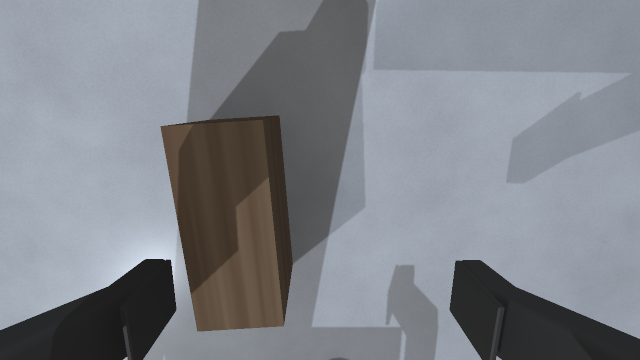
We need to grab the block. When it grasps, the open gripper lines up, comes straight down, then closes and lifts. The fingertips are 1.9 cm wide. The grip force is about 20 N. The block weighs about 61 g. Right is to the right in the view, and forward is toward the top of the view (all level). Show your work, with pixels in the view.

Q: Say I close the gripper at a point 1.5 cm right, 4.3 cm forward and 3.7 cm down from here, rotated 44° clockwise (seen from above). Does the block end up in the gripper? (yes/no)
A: Open fingertips: (268, 58) and (421, 216)
Their height above the table: 1.1 cm
Way in: clear.
Between the pads: nothing. They close 0.4 cm to the side of it.
Answer: no
